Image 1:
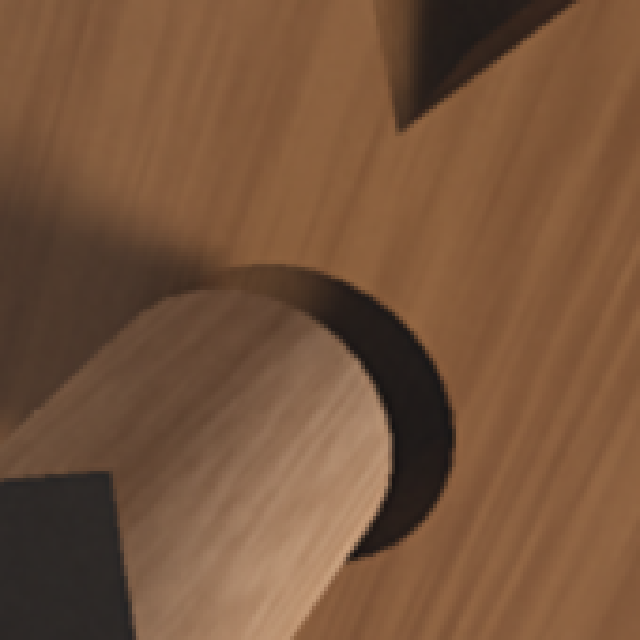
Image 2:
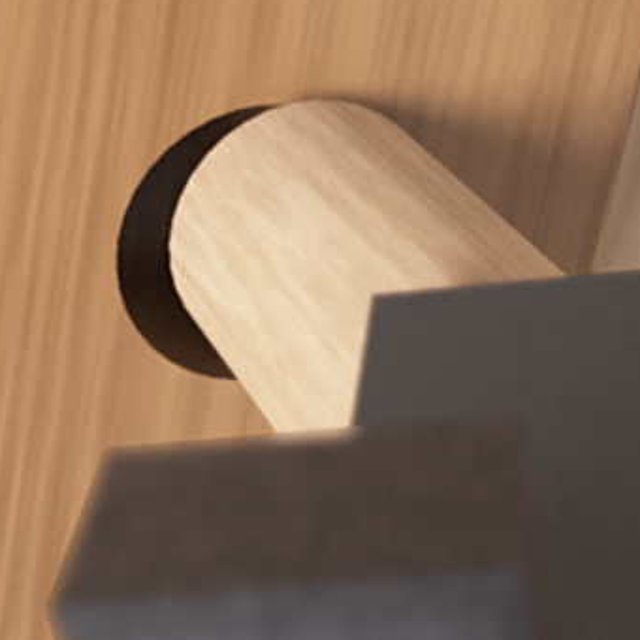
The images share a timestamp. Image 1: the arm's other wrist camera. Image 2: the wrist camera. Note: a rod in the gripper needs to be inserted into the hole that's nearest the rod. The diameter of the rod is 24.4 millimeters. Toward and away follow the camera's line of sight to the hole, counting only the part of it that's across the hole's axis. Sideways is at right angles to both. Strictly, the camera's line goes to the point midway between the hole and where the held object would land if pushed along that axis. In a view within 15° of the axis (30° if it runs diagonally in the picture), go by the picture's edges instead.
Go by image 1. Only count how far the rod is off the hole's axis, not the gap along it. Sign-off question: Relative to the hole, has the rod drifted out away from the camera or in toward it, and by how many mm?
Out away from the camera, 2.8 mm
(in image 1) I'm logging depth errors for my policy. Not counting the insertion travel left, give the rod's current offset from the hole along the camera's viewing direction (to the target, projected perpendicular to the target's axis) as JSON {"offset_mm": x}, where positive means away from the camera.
{"offset_mm": 2.8}
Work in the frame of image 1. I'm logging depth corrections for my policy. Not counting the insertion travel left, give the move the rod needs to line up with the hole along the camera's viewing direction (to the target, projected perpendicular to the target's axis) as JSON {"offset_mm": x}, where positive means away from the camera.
{"offset_mm": -2.8}
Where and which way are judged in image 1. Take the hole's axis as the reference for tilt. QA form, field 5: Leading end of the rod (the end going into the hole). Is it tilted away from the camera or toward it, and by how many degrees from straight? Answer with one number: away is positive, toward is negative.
2°
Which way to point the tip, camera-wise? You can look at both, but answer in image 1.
Toward the camera.
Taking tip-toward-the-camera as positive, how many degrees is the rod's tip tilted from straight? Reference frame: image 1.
-2 degrees
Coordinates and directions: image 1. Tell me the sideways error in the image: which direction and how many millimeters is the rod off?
Left, 2.4 mm
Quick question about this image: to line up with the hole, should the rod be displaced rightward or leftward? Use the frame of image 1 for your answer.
It should be displaced rightward.
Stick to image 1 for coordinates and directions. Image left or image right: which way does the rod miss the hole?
Image left
